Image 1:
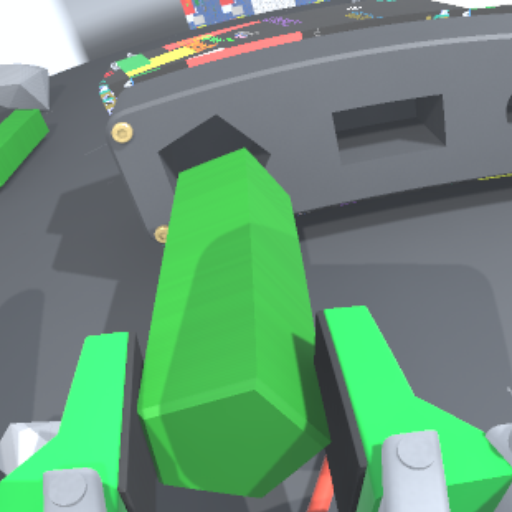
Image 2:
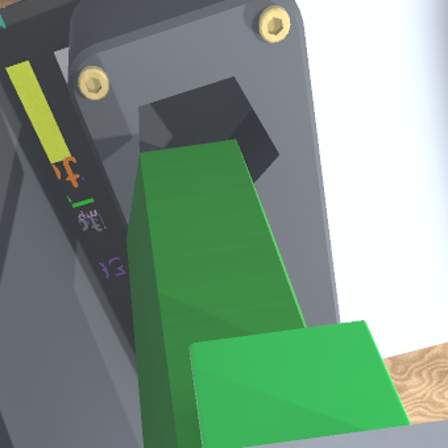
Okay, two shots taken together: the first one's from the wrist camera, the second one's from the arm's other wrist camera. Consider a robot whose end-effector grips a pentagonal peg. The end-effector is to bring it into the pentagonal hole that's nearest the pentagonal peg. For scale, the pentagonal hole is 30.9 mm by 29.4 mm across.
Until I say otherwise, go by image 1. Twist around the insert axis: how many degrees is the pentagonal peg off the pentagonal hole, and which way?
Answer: 10°, clockwise
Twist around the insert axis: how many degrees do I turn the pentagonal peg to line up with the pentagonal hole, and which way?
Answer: 10°, counterclockwise
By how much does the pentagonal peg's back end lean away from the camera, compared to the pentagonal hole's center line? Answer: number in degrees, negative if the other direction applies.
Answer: -1
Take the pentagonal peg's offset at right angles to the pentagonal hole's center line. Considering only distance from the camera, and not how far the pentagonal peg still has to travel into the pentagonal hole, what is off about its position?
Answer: It is too far from the camera
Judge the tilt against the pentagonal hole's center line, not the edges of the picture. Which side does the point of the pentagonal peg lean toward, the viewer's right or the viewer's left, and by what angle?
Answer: The viewer's right, 4°
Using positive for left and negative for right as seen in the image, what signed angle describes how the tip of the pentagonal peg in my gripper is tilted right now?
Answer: -4°
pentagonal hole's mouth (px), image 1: (214, 168)
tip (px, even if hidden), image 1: (231, 198)
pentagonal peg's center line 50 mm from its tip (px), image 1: (230, 318)
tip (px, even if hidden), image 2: (194, 205)
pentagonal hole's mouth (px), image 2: (203, 154)
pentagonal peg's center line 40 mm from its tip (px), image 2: (222, 330)
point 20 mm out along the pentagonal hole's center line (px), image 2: (215, 208)
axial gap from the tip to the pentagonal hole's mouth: 12 mm
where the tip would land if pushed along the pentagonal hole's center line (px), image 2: (188, 172)
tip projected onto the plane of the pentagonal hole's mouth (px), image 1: (228, 178)
